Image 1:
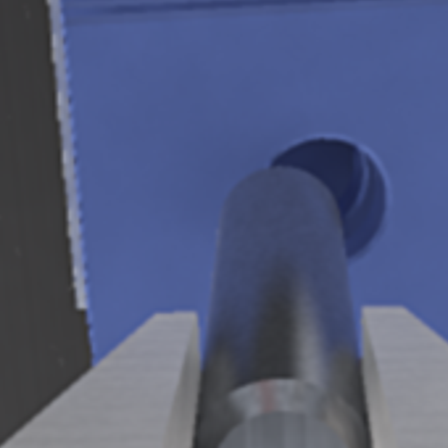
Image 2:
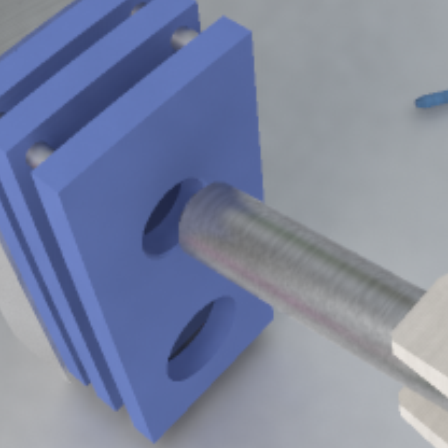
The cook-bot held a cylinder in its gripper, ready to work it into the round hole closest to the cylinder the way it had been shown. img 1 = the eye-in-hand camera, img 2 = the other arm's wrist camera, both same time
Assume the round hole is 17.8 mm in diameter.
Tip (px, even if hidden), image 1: x=279, y=221
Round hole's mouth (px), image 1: x=322, y=204
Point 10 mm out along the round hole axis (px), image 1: x=338, y=226
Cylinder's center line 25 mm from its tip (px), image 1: x=280, y=288
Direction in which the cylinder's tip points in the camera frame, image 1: [0.00, -0.39, 0.92]
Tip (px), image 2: x=200, y=215
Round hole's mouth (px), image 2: x=176, y=218
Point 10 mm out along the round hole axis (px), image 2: x=213, y=244
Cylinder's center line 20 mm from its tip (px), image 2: x=279, y=260
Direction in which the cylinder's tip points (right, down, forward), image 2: [-0.78, -0.44, 0.45]
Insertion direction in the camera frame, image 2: [-0.78, -0.54, 0.31]
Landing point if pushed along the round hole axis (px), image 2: x=173, y=195
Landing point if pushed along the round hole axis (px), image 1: x=270, y=205
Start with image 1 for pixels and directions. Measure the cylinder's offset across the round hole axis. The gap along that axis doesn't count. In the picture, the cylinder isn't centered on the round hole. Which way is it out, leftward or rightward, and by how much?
Leftward, 7.0 mm
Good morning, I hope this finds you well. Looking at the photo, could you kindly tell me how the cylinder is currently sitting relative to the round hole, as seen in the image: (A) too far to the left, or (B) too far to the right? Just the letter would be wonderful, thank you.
A
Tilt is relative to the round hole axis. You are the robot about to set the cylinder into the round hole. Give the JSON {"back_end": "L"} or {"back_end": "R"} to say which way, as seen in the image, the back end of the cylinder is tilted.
{"back_end": "L"}
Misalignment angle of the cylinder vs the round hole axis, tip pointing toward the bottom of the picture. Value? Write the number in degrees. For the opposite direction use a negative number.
0
